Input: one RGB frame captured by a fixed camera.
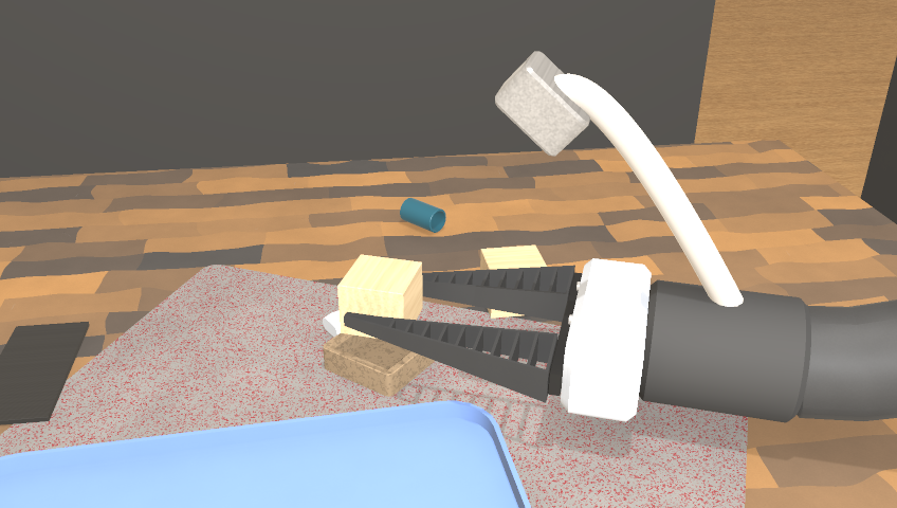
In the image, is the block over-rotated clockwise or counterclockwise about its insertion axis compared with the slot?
counterclockwise
